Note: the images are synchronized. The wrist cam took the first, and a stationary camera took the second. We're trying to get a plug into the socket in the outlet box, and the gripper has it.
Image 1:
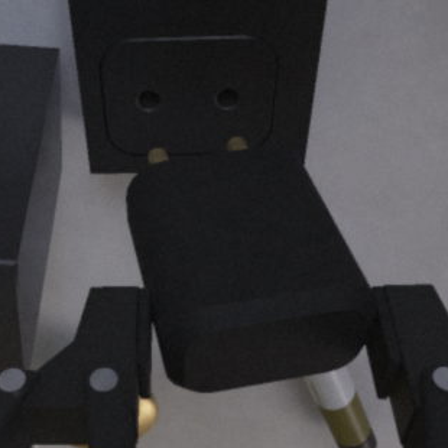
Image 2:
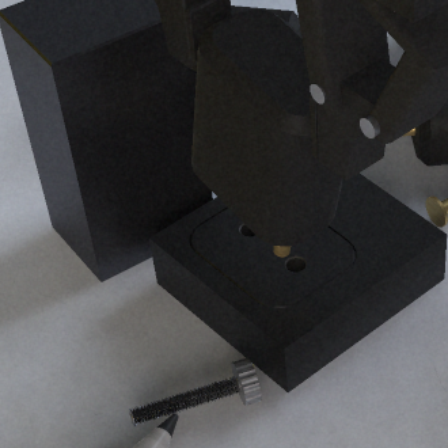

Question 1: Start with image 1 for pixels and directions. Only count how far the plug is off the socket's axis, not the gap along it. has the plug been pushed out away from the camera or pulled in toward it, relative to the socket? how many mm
pushed out away from the camera, 6 mm

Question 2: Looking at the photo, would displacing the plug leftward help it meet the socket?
Yes

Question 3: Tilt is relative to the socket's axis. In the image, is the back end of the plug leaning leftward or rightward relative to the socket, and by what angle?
Rightward, 12°
